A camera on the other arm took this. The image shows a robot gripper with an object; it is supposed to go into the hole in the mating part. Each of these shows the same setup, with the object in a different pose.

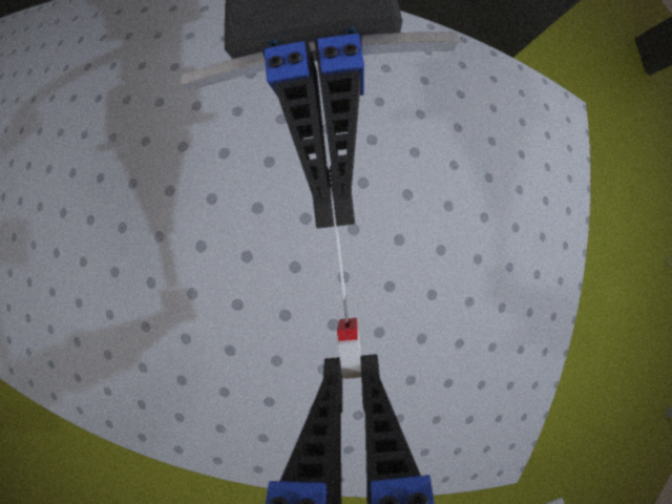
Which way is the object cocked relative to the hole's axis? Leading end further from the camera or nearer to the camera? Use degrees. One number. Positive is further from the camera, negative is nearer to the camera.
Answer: 0.0
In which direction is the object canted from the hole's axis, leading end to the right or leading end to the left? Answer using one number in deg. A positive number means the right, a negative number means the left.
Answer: 0.0
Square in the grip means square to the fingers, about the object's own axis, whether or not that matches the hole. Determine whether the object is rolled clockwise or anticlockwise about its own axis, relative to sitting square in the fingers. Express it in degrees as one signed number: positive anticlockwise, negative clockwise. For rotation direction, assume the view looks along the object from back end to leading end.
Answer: 0.0

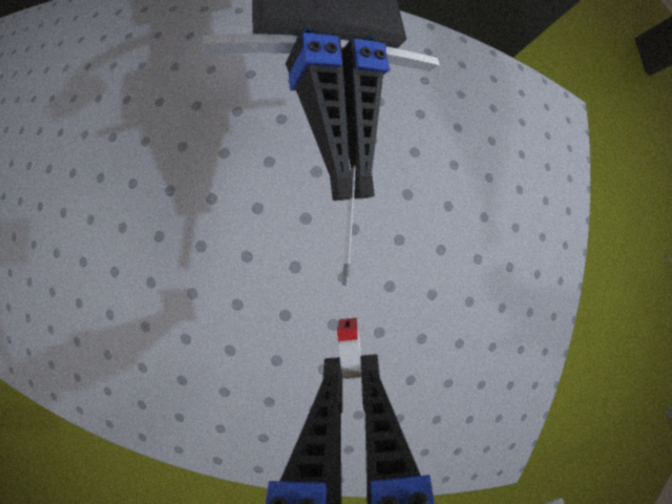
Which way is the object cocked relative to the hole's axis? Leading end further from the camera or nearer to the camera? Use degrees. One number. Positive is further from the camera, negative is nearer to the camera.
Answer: -10.3
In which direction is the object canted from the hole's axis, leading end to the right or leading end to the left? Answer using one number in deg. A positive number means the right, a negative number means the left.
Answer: -10.3

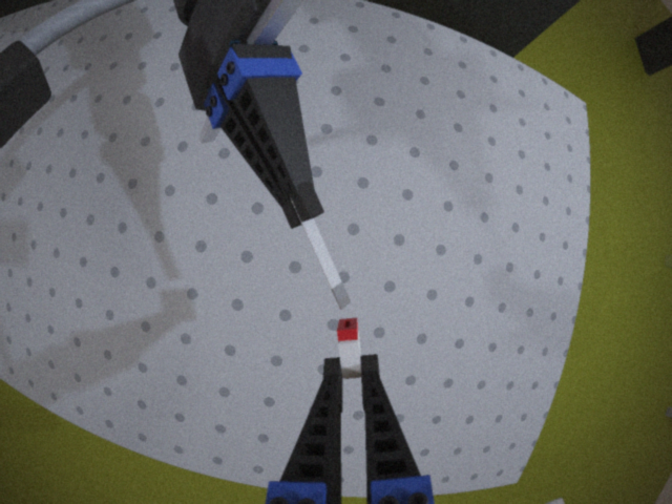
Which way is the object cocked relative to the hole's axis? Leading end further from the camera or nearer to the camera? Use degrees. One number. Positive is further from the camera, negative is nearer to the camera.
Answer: -2.4
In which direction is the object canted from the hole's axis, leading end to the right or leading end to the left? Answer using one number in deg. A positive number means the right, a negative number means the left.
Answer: 17.4
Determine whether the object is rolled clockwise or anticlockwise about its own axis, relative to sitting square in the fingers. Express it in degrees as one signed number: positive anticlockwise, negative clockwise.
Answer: 16.2

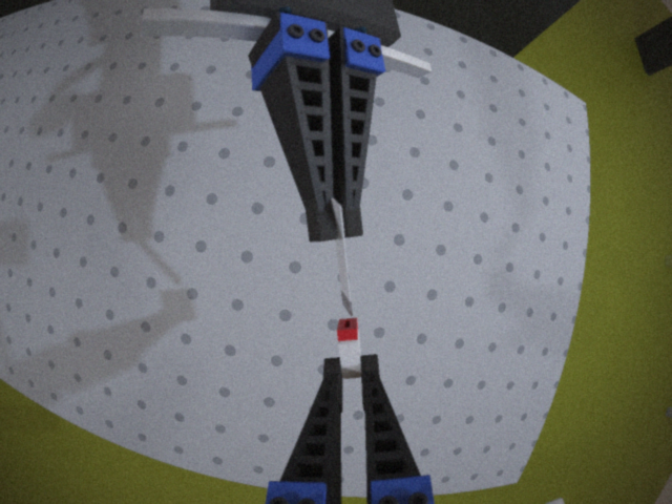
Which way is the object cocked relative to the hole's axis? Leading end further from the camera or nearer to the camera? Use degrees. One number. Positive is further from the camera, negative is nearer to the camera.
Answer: 34.1
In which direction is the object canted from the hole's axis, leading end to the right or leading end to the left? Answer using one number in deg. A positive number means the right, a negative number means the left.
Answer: 0.0

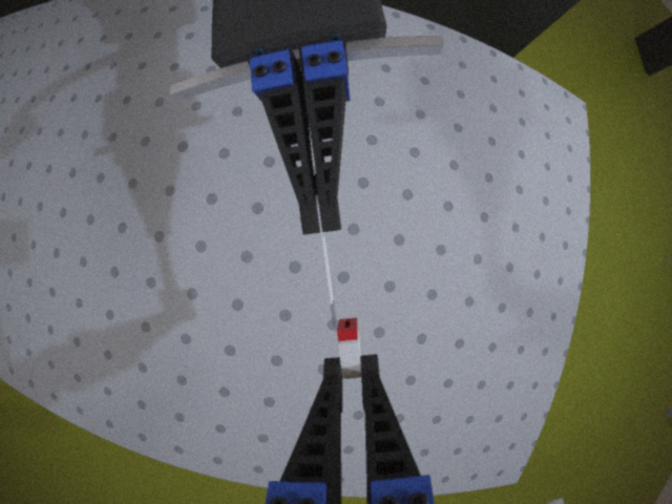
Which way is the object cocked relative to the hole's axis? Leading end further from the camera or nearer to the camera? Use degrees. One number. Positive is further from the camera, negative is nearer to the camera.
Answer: -0.1
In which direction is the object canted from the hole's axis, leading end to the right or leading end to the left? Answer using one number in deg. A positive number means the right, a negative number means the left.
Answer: 0.7
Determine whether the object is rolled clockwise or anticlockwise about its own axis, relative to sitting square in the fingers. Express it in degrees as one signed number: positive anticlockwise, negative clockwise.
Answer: 0.0

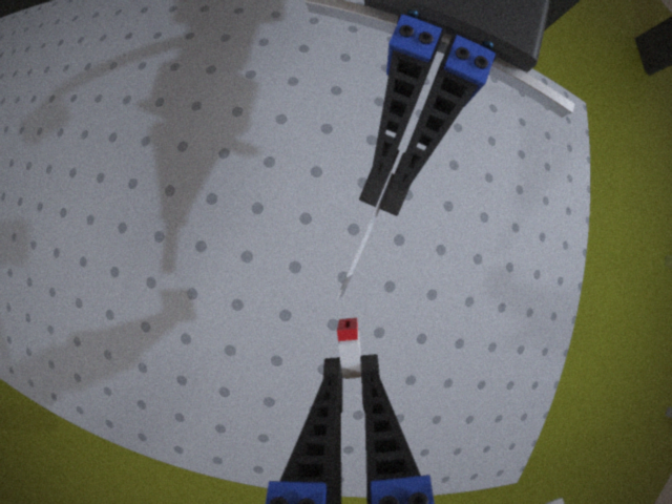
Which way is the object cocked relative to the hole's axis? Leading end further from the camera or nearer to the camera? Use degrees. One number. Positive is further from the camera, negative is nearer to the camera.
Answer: 5.9
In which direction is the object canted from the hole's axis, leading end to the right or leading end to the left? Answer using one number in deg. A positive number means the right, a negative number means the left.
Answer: -28.9
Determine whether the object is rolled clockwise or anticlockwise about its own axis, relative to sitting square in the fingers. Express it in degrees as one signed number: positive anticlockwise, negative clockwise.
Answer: -10.2

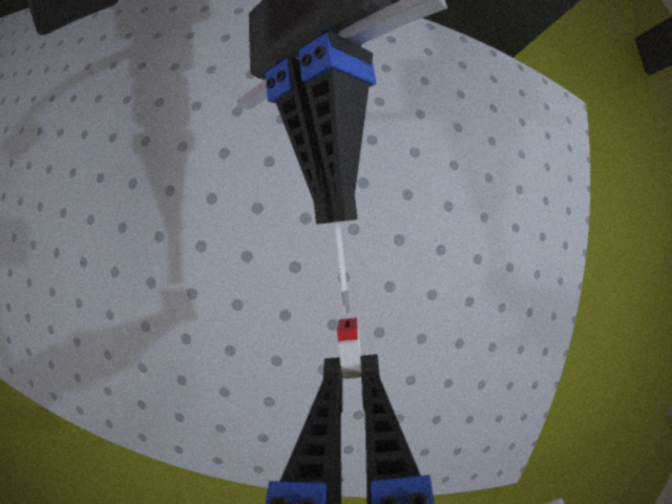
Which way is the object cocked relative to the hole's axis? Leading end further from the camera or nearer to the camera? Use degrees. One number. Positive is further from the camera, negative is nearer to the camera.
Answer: -8.7
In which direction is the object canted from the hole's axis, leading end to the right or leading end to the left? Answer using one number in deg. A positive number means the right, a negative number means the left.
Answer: -0.4
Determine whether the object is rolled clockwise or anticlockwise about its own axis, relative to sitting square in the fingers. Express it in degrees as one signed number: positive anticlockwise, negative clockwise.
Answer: 28.1

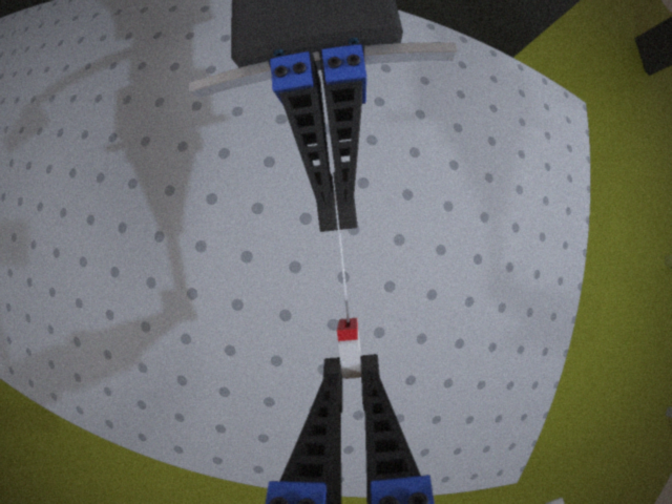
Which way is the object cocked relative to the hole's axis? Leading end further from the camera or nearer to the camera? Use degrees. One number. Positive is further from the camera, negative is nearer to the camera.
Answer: -1.2
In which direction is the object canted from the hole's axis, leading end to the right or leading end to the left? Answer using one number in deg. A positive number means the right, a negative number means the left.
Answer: -0.7
